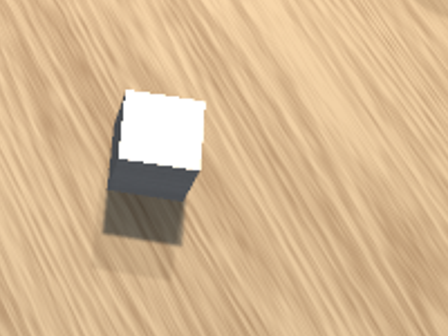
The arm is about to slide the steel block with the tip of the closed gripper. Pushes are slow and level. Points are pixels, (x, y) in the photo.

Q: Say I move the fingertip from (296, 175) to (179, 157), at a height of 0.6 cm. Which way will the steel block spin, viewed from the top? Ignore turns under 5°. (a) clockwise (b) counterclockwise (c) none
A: c
